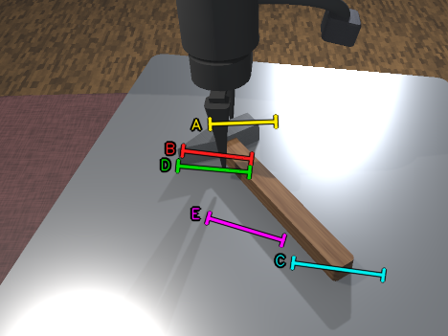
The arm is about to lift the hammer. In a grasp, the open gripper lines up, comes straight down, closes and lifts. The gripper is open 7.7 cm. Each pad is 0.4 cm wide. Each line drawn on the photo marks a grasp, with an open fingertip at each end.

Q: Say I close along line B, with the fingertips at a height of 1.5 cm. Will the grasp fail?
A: Yes.
